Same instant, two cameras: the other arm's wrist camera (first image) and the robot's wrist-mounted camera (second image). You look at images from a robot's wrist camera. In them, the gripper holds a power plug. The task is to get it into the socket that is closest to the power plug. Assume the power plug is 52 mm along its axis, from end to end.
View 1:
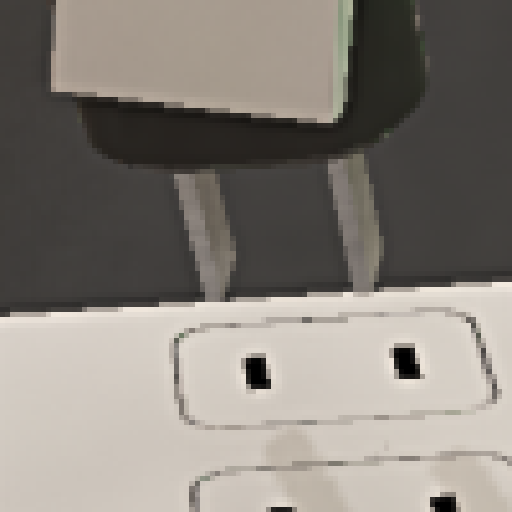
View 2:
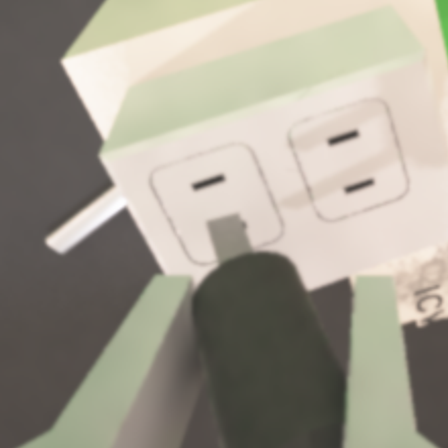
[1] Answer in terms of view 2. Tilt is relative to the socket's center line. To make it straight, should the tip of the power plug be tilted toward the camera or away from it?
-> The tip should be tilted 4° away from the camera.

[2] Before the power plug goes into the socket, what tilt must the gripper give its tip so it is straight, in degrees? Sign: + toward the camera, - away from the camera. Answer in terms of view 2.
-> -4°

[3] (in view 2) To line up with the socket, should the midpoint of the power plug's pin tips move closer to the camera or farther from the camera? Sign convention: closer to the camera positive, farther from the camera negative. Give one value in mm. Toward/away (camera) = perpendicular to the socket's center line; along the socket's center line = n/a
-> 2.5

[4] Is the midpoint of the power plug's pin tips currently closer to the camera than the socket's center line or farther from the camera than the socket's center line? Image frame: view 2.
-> farther

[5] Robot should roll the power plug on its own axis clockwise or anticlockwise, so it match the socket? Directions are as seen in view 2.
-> anticlockwise

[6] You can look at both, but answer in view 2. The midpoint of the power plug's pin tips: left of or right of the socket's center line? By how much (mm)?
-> right, 1.4 mm

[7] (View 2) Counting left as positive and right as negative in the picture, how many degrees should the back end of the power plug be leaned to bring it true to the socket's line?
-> 14°

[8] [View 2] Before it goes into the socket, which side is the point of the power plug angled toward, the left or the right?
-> It's angled toward the left.
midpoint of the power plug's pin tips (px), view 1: (295, 278)
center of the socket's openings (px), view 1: (331, 367)
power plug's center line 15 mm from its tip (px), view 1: (261, 129)
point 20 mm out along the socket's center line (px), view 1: (323, 146)
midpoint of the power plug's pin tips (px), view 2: (225, 242)
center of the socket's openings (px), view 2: (220, 206)
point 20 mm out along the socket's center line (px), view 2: (215, 272)
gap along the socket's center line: 8.6 mm
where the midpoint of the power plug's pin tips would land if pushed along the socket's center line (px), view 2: (226, 216)
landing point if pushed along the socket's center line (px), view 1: (298, 371)

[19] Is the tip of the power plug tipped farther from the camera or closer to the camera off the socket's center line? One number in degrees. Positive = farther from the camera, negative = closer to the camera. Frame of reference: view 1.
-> 12

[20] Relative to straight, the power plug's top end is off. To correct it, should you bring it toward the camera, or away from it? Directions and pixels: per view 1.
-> away
